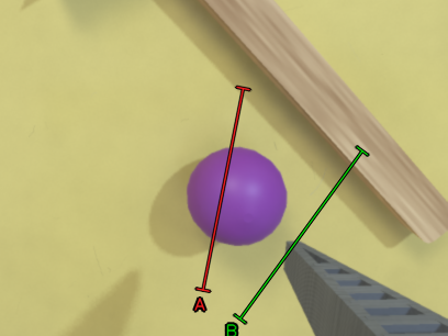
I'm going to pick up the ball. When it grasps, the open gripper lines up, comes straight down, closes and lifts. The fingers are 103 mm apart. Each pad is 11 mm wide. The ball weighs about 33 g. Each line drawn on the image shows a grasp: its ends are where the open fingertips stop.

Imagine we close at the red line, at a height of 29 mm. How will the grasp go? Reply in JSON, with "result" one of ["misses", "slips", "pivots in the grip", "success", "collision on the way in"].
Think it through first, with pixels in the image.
Open fingertips: (203, 290) and (243, 88)
Way in: clear.
The fingers overlap it by 18 mm from their tips.
Width at the pads: 44 mm
Once gripped, the pads press on it about 15° from head-on.
Weight: about 33 g
Center of mass: (235, 195), 8 mm horizontally from the middle of where it's gripped
The pads can hold that.
Answer: {"result": "success"}
